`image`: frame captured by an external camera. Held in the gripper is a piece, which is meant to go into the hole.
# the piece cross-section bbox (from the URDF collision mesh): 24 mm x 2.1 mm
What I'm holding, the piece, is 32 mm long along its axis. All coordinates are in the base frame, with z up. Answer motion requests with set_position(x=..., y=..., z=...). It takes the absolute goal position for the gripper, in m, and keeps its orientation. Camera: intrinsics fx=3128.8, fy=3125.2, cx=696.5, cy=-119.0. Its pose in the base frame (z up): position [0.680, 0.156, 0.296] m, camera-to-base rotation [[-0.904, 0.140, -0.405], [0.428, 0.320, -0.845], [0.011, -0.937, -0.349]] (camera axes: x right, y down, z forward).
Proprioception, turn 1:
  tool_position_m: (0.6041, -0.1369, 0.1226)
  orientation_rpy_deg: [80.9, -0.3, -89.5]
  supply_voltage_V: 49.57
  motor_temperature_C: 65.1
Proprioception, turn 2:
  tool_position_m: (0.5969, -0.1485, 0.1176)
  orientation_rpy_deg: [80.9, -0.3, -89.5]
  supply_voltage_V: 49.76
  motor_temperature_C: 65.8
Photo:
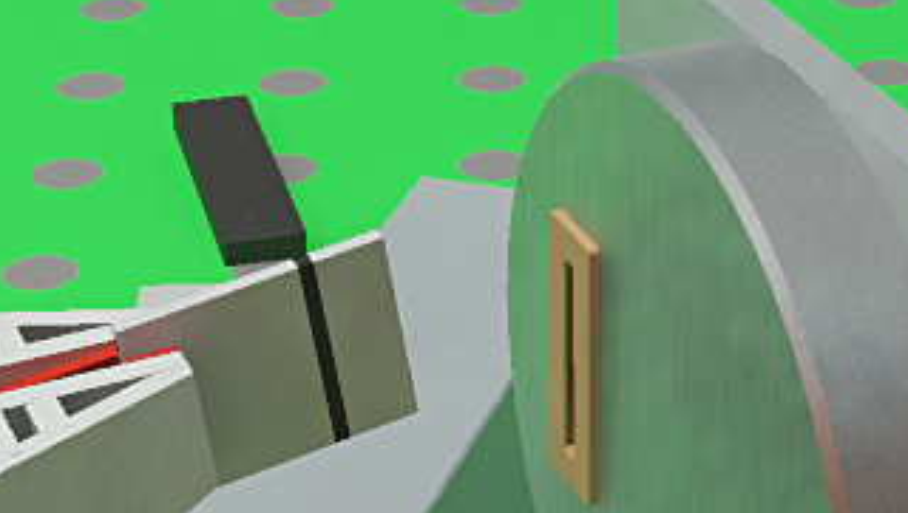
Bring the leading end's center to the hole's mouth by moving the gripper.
set_position(x=0.5801, y=-0.1378, z=0.1142)
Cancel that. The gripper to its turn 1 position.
set_position(x=0.6041, y=-0.1369, z=0.1226)
